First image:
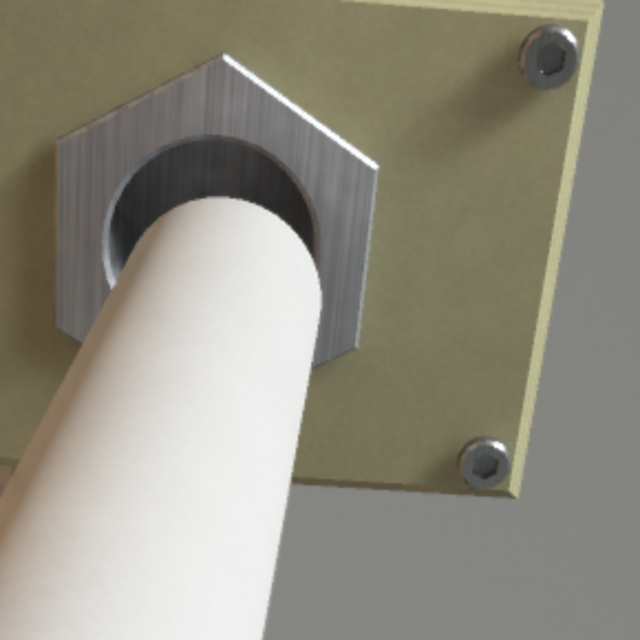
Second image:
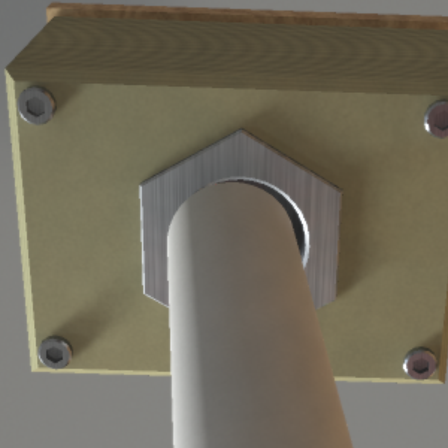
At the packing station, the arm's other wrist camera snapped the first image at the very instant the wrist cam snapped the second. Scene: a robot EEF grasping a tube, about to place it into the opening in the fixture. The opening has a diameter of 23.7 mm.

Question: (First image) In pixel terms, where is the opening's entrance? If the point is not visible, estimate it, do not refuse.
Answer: (211, 249)

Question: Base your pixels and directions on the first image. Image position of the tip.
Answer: (221, 300)

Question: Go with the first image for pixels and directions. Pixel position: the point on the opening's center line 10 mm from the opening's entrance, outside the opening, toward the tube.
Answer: (212, 276)

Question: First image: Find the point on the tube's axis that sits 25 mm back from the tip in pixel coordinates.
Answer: (196, 372)

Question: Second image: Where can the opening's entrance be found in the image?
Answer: (240, 244)

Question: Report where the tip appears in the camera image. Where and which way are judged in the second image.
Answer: (231, 243)

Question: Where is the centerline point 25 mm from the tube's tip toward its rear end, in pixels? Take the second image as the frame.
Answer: (240, 303)

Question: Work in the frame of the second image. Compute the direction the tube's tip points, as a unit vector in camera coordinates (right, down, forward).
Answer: [-0.11, -0.52, 0.85]

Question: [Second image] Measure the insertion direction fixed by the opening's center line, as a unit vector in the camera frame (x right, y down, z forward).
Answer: [0.00, -0.50, 0.87]

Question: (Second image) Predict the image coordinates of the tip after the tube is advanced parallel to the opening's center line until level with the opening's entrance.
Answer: (233, 227)

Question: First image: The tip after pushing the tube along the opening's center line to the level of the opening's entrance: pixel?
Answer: (221, 277)

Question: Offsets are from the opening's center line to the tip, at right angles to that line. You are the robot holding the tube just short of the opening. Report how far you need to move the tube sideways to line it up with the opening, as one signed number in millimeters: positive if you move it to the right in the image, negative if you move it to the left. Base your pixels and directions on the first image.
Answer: -1 mm

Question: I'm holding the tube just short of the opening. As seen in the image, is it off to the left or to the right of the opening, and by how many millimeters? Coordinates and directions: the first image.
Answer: To the right, 1 mm

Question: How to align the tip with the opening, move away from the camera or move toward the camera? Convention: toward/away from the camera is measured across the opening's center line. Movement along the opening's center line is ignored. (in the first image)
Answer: Toward

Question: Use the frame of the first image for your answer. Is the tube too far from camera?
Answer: Yes

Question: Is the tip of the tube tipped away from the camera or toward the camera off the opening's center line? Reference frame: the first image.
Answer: Away

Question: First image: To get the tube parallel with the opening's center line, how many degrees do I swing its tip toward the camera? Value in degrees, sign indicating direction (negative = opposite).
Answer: 2

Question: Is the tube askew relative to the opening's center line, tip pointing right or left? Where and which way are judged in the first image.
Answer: Right

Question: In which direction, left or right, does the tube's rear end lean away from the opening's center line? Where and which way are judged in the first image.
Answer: Left
